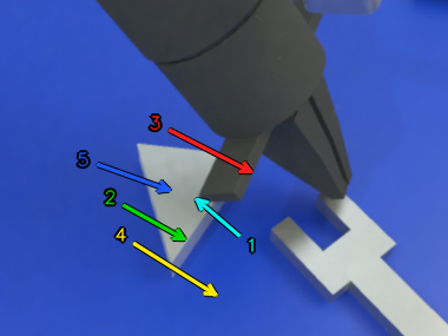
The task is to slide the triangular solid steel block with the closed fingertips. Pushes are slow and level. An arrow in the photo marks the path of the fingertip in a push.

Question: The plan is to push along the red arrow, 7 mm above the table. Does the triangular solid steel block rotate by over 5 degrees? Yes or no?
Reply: Yes
